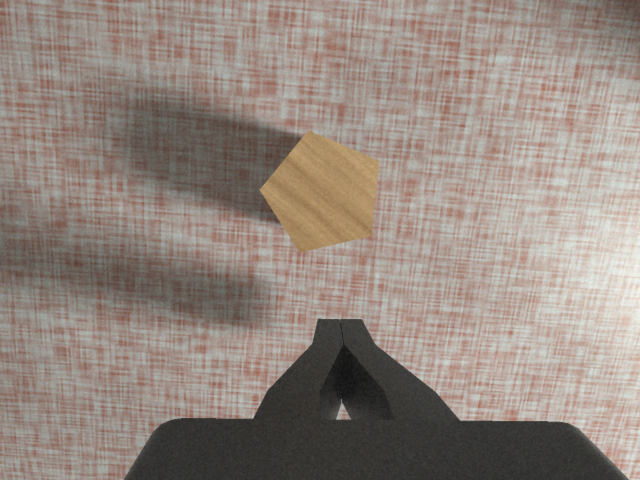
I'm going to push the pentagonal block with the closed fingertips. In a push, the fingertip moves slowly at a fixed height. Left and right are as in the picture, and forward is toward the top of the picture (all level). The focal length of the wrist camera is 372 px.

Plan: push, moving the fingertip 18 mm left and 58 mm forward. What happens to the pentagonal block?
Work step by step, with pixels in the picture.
The push goes from [339, 345] to [292, 197].
In the picture, it goes mostly up.
The center of mass is at [322, 191].
The push's line passes left of the center of mass.
Pushing up, left of the center of mass, turns it clockwise.
Answer: It slides, and turns clockwise by about 25° (seen from above).

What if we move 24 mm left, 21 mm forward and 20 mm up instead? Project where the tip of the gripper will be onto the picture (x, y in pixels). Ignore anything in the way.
[269, 317]

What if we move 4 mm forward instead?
[339, 335]

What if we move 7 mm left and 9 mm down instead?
[322, 335]

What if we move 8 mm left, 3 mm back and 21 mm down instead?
[319, 329]
